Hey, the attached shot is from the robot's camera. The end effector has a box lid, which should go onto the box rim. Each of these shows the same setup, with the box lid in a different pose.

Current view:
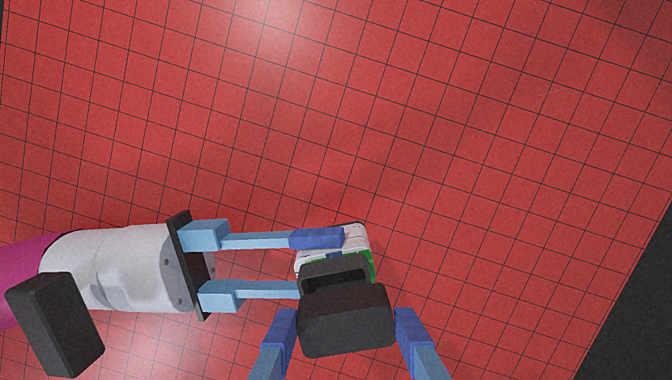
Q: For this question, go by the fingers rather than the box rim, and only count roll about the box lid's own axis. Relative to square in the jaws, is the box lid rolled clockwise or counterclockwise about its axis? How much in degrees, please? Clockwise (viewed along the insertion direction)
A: 9° counterclockwise
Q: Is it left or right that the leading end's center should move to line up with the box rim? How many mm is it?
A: 5 mm left
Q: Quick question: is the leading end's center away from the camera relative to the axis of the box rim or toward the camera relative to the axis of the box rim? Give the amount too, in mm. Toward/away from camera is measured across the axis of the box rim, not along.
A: 1 mm away
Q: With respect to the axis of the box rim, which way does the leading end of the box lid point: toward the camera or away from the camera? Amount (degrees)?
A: 3° toward
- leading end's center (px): (344, 307)
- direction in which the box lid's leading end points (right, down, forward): [-0.03, -0.32, 0.95]

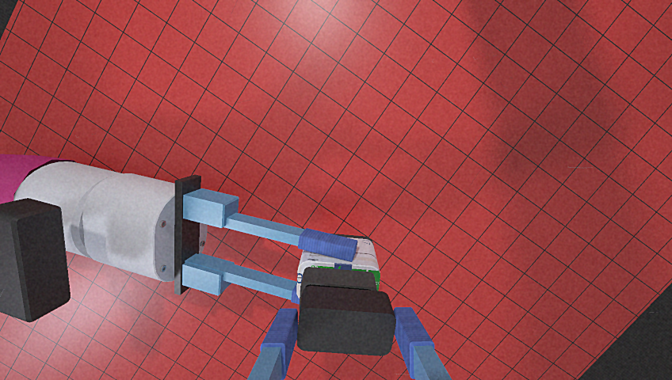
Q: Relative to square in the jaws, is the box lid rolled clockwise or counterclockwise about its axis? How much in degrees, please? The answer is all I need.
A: 7° clockwise
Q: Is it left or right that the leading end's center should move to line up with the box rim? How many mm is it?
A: 4 mm left
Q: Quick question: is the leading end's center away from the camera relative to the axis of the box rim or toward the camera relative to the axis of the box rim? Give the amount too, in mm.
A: 1 mm toward
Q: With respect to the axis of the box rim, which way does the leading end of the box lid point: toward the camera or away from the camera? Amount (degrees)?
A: 1° toward
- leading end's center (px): (344, 308)
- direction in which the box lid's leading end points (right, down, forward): [-0.03, -0.27, 0.96]

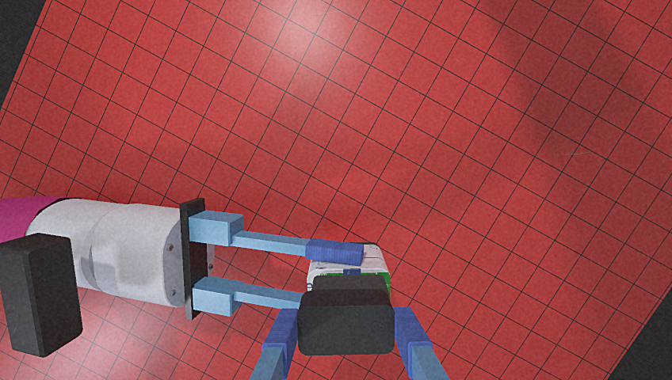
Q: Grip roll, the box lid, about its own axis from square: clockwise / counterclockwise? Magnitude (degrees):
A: 0°
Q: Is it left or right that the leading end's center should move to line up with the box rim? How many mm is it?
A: 3 mm right
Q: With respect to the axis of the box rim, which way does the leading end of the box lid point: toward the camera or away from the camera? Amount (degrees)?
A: 6° away
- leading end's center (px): (344, 311)
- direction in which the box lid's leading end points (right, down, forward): [0.00, -0.09, 1.00]

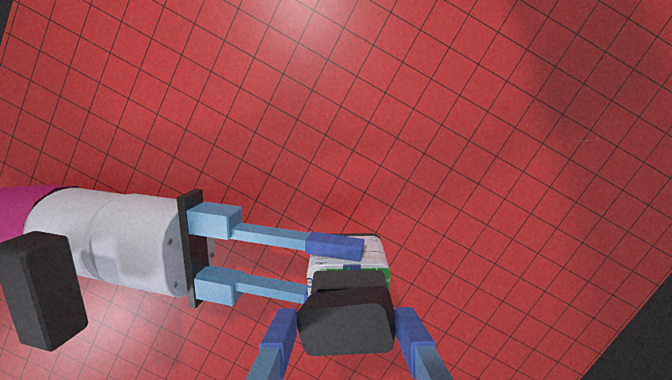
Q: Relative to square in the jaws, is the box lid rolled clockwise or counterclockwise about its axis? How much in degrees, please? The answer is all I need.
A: 14° counterclockwise
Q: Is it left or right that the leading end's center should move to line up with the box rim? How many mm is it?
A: 0 mm
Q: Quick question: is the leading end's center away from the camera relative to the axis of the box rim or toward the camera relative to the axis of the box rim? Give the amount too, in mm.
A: 0 mm
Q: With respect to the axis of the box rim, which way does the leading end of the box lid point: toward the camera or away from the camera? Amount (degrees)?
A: 8° away
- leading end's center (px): (350, 310)
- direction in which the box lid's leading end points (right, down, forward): [0.28, -0.16, 0.95]

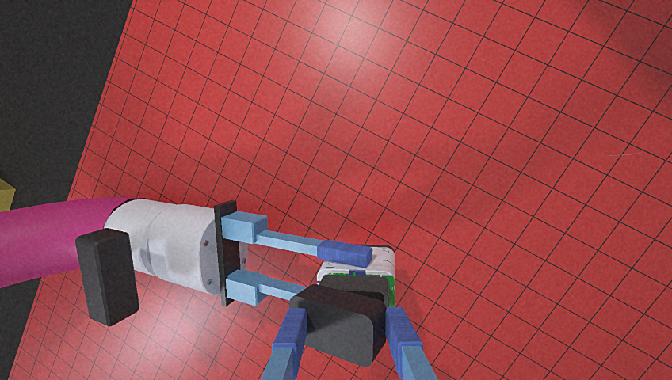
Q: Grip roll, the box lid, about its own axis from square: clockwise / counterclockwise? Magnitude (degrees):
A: 2° clockwise
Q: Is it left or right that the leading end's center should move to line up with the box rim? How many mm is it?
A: 3 mm right
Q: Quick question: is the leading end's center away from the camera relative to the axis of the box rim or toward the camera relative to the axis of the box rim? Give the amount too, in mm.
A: 6 mm toward
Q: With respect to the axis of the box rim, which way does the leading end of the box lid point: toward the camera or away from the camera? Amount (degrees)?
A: 2° away
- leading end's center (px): (345, 313)
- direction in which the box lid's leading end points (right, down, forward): [0.49, -0.08, 0.87]

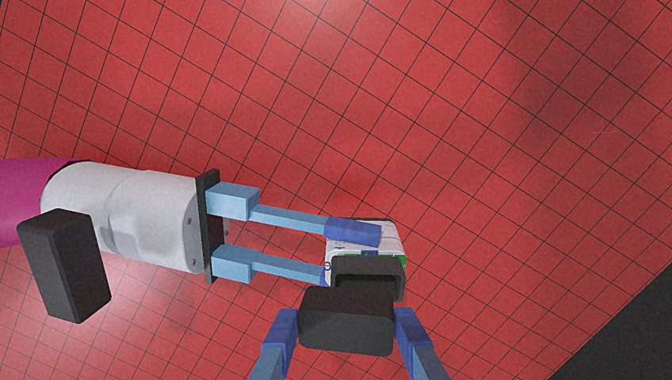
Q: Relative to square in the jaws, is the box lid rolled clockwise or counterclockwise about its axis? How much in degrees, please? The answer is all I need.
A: 0°
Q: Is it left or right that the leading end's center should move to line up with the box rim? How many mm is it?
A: 12 mm right
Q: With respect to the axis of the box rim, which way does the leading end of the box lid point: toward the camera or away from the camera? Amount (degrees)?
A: 2° away
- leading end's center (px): (348, 306)
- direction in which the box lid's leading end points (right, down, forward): [0.15, -0.35, 0.92]

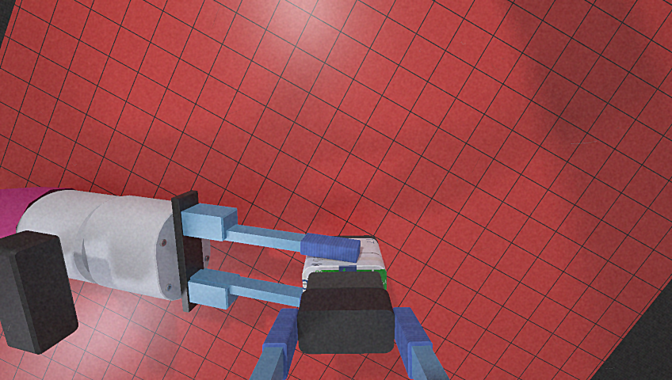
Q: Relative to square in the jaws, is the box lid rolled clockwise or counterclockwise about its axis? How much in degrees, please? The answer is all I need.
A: 0°
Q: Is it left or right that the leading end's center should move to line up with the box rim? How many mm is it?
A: 0 mm
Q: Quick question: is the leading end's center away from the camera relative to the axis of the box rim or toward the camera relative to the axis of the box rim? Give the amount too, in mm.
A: 0 mm
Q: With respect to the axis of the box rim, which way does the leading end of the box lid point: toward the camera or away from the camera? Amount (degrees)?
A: 0°
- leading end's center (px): (345, 308)
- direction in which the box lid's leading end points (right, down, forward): [0.01, -0.26, 0.97]

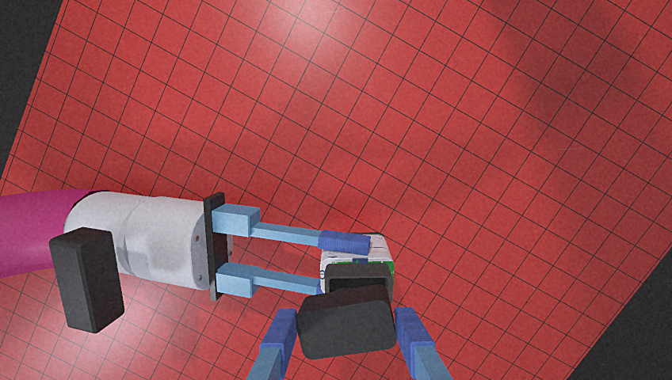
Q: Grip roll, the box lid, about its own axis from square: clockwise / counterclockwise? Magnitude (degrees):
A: 12° counterclockwise
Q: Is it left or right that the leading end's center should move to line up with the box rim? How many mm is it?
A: 8 mm right
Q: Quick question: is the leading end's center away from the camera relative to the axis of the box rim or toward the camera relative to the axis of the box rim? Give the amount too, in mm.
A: 7 mm toward
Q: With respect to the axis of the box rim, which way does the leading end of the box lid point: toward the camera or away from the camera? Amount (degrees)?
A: 9° away
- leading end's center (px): (347, 311)
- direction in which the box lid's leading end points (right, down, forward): [0.11, -0.12, 0.99]
